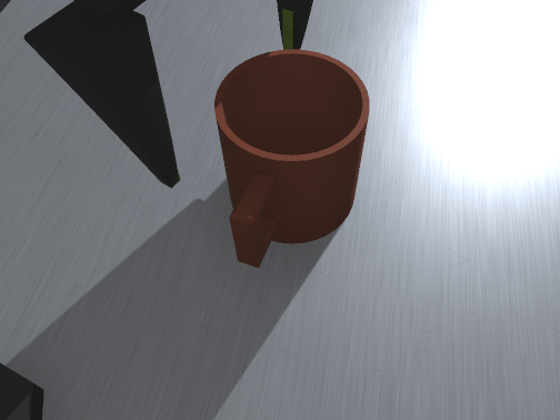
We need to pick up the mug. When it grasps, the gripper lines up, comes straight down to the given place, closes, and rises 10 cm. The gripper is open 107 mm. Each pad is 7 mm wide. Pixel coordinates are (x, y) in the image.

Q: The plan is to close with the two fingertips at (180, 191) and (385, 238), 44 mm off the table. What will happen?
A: It's held firmly, and lifts cleanly.
